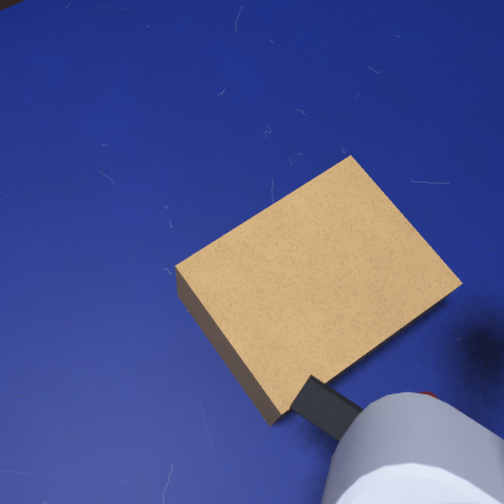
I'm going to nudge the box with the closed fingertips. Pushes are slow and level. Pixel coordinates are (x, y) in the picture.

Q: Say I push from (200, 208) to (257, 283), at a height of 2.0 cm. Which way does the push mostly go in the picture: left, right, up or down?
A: down

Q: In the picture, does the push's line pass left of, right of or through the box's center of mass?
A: Left of it

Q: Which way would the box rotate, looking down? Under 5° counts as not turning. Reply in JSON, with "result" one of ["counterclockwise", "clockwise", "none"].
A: {"result": "counterclockwise"}
